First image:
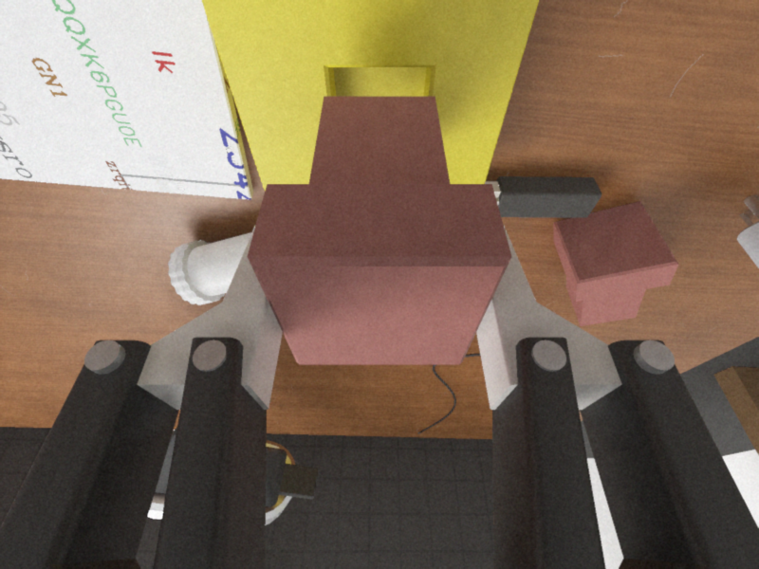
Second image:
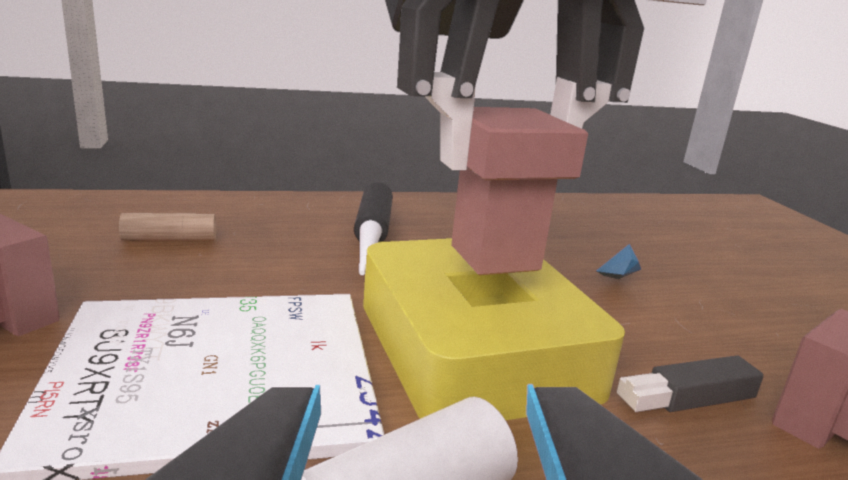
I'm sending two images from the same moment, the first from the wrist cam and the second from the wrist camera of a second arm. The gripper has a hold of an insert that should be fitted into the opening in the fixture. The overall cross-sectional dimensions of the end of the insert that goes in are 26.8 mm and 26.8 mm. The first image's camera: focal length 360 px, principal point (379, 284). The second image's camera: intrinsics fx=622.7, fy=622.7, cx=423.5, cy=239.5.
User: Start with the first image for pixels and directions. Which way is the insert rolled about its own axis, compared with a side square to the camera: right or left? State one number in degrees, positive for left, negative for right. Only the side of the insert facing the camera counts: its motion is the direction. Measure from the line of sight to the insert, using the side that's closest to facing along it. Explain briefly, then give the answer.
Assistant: Across its tip, its midline runs from (334, 143) to (424, 143)
Square to the camera, that would run from (334, 143) to (424, 143)
So it's rolled about 0°
So: 0

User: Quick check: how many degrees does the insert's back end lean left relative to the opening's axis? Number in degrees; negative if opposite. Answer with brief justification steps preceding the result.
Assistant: Tip at (379, 143)
50 mm back along its center line: (379, 297)
If it were straight, that would be at (378, 297)
The difference has a component of 0.7 px right
At about 5.19 px/mm, that's 0.7 / 5.19 = 0.1 mm
Its back end leans asin(0.1 / 50) = 0° that way
So: 0

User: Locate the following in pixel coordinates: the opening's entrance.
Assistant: (379, 118)

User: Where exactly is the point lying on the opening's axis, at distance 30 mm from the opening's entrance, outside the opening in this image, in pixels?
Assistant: (379, 186)

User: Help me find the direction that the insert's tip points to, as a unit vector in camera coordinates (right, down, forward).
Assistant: [0.00, -0.82, 0.58]

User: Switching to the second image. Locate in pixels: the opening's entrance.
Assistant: (490, 286)

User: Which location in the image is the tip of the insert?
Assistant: (494, 259)

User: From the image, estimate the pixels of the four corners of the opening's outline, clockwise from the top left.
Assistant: (447, 274), (506, 269), (536, 299), (473, 305)

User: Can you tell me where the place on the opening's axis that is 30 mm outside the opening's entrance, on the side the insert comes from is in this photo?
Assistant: (500, 216)

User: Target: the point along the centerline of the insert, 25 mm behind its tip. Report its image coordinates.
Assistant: (503, 199)

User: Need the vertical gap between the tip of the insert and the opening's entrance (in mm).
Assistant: 11.9

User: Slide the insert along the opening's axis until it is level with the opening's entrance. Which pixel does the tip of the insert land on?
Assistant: (490, 286)

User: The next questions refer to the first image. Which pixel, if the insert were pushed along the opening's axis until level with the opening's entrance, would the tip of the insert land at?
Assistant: (379, 119)
